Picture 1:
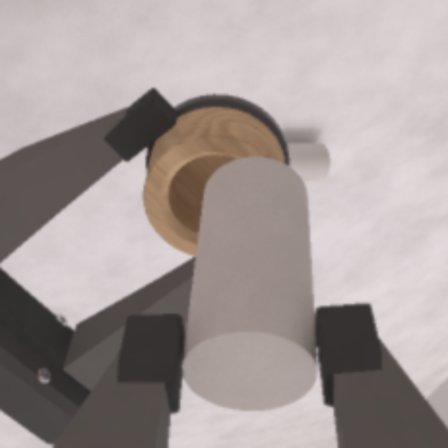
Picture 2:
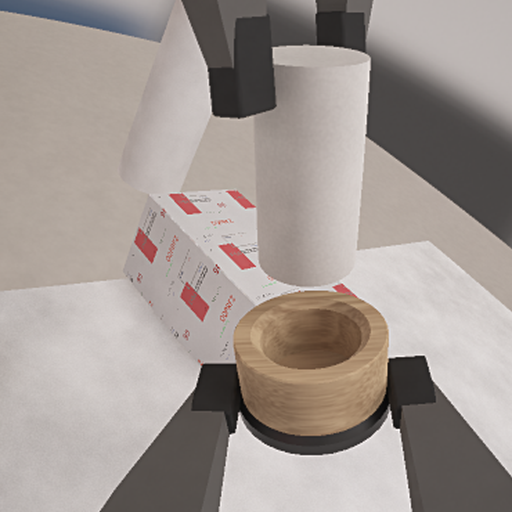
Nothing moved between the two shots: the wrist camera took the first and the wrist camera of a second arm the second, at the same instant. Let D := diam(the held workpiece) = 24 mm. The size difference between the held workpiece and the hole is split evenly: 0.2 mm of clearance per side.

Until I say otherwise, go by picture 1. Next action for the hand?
Swing the held workpiece's back end 2° to the right and 8° toward the viewer, pivoting on its tip. Move the held workpiece 9.7 mm to the left and 8.7 mm away from the viewer. Then guide it straight in.
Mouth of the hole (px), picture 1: (215, 201)
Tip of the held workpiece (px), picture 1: (255, 199)
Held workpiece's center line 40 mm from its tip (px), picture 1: (251, 334)
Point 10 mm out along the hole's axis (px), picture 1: (214, 223)
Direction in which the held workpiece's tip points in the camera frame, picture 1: [0.05, -0.54, 0.84]
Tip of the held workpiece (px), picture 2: (306, 257)
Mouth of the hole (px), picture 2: (310, 330)
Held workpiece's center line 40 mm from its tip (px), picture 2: (310, 98)
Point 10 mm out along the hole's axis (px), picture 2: (308, 294)
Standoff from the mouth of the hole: 12.7 mm
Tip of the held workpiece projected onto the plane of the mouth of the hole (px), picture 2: (309, 300)
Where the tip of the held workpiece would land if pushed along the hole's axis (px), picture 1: (255, 172)
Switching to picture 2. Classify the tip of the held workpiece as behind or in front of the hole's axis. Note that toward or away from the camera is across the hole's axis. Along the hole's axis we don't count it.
Behind
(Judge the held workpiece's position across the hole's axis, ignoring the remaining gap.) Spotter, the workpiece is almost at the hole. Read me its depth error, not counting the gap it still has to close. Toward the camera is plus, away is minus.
-13.0 mm
